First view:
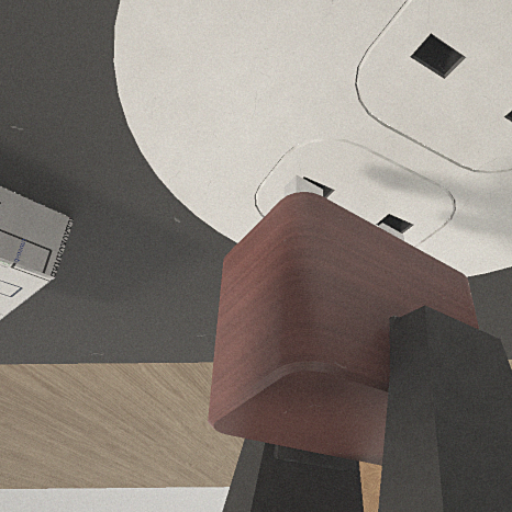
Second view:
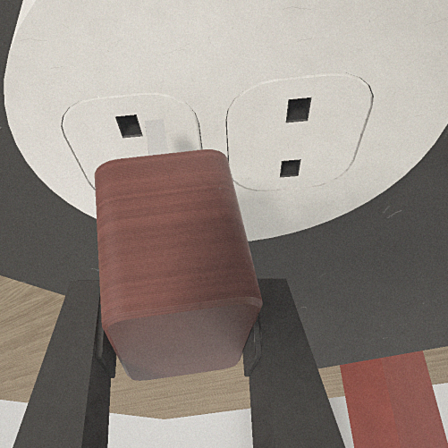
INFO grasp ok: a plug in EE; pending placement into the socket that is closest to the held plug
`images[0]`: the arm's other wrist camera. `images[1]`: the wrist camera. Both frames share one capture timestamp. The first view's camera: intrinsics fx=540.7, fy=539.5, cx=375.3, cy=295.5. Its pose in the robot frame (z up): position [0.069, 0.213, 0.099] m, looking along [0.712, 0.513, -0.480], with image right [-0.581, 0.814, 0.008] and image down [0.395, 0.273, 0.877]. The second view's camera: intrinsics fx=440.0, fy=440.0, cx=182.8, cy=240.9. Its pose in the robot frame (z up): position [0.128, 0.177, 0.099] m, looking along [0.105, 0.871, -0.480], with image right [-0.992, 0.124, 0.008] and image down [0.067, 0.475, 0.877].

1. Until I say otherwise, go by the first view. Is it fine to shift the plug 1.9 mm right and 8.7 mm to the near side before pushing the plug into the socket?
No. That move goes the wrong way. Swing the plug's tail end 4 degrees left and 6 degrees to the far side, pivoting on its leading end. Roll it 7 degrees counterclockwise, as seen from its tail end. Shift the plug 1.9 mm right and 8.7 mm to the far side. Then guide it straight in.
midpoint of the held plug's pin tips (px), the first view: (347, 210)
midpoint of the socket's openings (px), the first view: (356, 208)
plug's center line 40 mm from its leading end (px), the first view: (360, 389)
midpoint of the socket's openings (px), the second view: (138, 155)
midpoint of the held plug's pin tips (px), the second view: (157, 161)
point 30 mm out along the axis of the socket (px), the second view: (133, 256)
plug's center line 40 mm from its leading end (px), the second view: (179, 316)
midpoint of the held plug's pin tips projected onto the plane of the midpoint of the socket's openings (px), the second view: (158, 137)
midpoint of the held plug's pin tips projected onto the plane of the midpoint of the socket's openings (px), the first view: (348, 182)
